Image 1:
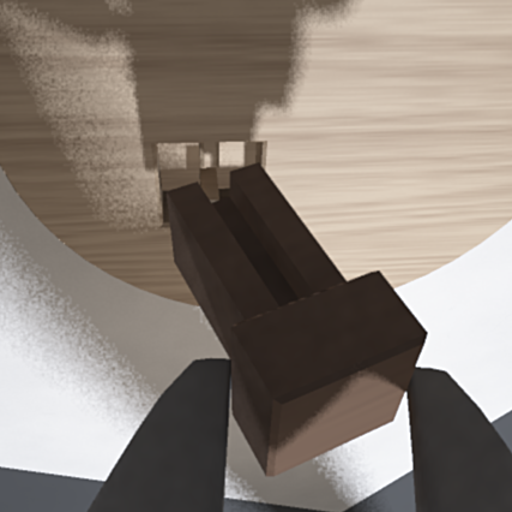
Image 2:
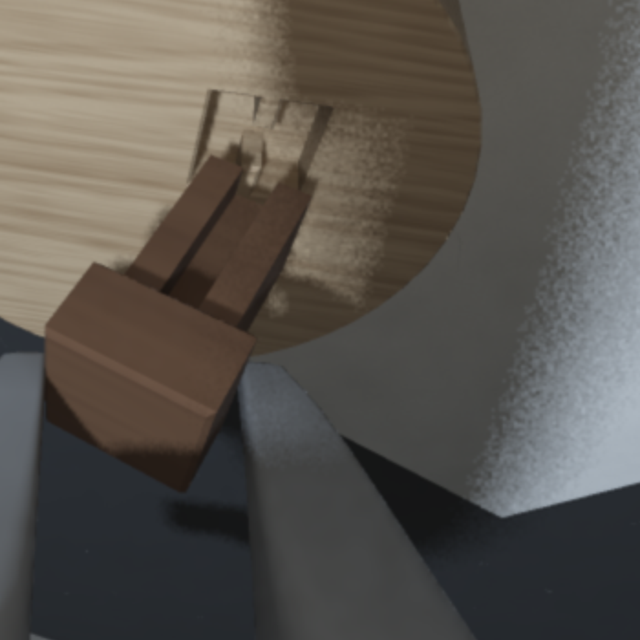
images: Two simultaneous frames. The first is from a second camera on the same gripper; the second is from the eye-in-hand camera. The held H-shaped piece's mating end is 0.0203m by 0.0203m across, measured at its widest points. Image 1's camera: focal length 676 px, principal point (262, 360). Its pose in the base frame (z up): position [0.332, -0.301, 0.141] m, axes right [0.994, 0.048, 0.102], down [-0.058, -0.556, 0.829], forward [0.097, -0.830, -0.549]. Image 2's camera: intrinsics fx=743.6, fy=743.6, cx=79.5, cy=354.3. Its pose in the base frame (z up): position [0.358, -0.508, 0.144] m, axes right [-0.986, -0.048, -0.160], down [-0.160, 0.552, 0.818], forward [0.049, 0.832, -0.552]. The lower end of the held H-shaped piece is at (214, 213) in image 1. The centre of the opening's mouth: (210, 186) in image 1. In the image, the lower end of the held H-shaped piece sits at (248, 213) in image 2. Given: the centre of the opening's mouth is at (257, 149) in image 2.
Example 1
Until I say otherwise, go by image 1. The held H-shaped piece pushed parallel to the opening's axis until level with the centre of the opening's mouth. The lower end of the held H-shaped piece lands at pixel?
(211, 170)

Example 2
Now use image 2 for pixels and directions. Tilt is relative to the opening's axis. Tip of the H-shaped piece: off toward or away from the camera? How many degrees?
Away, 4°

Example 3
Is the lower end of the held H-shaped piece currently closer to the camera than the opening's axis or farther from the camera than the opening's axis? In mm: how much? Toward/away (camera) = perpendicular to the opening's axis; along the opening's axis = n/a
4.5 mm farther

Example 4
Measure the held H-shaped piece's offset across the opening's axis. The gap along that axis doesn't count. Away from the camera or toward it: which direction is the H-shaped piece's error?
Away from the camera.

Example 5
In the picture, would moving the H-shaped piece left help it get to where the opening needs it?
No

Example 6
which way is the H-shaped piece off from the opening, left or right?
left

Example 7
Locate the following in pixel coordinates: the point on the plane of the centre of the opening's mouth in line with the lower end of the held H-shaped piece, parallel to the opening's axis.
(250, 167)

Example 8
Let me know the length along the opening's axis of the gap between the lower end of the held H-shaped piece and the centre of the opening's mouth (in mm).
13.5

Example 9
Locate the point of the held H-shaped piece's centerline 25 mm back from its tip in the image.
(193, 299)

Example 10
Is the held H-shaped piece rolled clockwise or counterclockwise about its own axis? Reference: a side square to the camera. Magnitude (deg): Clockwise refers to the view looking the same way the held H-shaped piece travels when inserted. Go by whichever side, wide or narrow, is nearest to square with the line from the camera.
11° counterclockwise

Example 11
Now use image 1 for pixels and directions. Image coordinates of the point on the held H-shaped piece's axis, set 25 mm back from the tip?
(268, 297)

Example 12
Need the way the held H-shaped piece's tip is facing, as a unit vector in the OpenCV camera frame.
[-0.45, -0.75, 0.48]

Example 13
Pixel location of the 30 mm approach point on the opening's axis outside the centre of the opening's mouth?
(219, 288)

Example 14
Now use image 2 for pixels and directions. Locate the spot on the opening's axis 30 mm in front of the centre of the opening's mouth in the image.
(252, 261)

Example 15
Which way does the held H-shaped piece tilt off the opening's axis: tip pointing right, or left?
right

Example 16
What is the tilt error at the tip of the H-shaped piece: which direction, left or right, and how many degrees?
Right, 21°
